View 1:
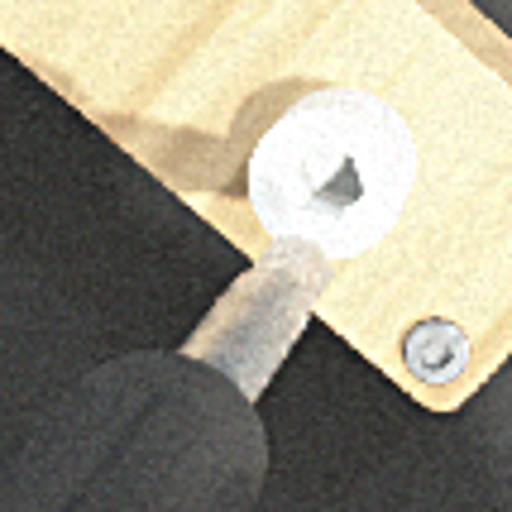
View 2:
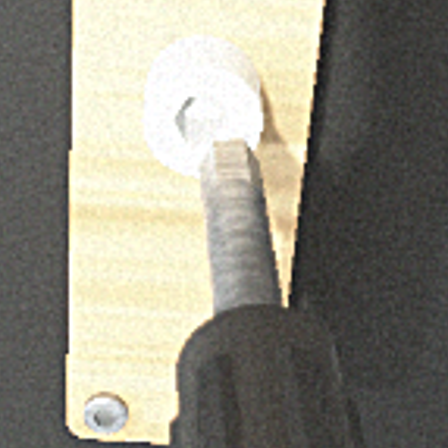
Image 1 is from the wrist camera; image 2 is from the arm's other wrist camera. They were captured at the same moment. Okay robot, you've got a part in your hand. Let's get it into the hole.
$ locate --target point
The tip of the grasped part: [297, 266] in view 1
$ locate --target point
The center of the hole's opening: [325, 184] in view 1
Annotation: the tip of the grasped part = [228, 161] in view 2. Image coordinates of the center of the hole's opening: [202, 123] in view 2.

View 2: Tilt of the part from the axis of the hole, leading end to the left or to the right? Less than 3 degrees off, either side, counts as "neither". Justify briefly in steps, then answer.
Leading end at [228, 161]
30 mm back along its center line: [249, 315]
If it were straight, that would be at [228, 308]
The difference has a component of 20.3 px to the right
At about 10.66 px/mm, that's 20.3 / 10.66 = 1.9 mm
Its tail end leans asin(1.9 / 30) = 4° that way, so its leading end points to the left
So: left

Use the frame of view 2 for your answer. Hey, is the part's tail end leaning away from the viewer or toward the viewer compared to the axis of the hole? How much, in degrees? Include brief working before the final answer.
If it were straight, the part would be seen about 27° from end-on
It's seen about 29° from end-on
Its tail end leans 29 - 27 = 2° away from the viewer, so its leading end points toward the viewer
So: 2 degrees away

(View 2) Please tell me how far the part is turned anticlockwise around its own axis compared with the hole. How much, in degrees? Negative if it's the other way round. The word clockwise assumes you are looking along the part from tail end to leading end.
4

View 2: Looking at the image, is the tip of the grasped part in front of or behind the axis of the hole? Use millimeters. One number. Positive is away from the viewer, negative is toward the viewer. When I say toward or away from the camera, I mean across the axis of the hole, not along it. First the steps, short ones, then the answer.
View 2: leading end at [228, 161], hole at [202, 123]
View 1: leading end at [297, 266], hole at [325, 184]
Let g be the gap along the axis, d the offset away from view 2's camera, and s the offset to the right in view 2
s ≈ 2.9 mm
In view 2 it looks 4.0 mm out along the axis: 0.43 g + 0.9 d - 0.02 s = 4.0
In view 1 it looks 1.7 mm across the axis (right is positive): -0.99 d - 0.1 s = 1.7
Solving: g = 13.6 mm, d = -2.0 mm
So: -2.0
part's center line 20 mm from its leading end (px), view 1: [235, 350]
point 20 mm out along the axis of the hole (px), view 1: [285, 248]
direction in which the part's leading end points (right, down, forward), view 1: [0.07, -0.26, 0.96]
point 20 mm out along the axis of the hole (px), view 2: [200, 205]
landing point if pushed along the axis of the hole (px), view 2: [227, 107]
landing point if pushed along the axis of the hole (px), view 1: [323, 222]

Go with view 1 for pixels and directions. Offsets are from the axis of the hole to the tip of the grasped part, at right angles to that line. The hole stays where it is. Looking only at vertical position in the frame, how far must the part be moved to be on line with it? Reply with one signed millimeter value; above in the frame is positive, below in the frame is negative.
+3.5 mm
